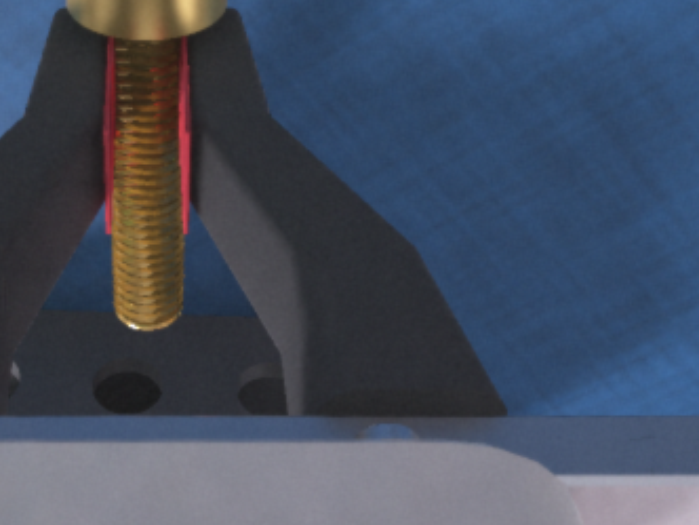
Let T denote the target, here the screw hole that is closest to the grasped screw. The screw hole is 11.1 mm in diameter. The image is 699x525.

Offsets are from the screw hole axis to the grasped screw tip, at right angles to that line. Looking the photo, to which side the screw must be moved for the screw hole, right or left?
Left
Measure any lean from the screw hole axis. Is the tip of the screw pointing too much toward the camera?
Yes
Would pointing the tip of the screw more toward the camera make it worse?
Yes
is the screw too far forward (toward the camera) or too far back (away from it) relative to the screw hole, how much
too far forward, 6 mm
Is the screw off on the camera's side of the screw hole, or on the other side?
the camera's side
